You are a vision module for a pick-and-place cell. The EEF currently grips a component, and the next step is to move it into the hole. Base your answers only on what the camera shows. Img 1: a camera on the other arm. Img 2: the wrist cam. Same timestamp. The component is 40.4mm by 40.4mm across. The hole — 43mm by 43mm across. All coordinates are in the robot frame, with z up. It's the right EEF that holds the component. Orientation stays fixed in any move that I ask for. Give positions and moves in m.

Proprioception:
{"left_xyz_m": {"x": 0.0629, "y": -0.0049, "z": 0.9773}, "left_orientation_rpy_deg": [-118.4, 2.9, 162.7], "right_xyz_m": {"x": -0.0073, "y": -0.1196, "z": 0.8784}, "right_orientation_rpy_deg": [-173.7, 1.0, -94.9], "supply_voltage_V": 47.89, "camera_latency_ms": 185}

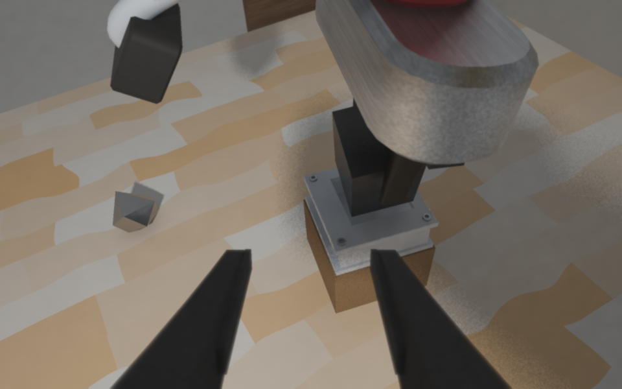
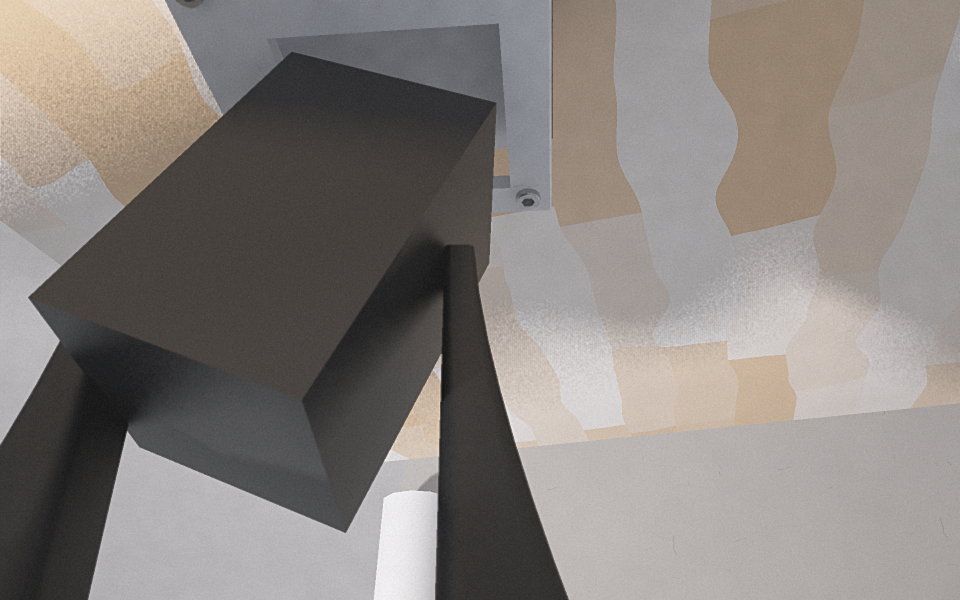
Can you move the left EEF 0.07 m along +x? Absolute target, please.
{"x": 0.1329, "y": -0.0049, "z": 0.9773}

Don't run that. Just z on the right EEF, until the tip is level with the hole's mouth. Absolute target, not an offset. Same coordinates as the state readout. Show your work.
Now at {"x": -0.0073, "y": -0.1196, "z": 0.8784}
Move by {"x": 0.0000, "y": 0.0000, "z": -0.0117}
x: -0.0073 + 0.0000 = -0.0073
y: -0.1196 + 0.0000 = -0.1196
z: 0.8784 - 0.0117 = 0.8667
So: {"x": -0.0073, "y": -0.1196, "z": 0.8667}
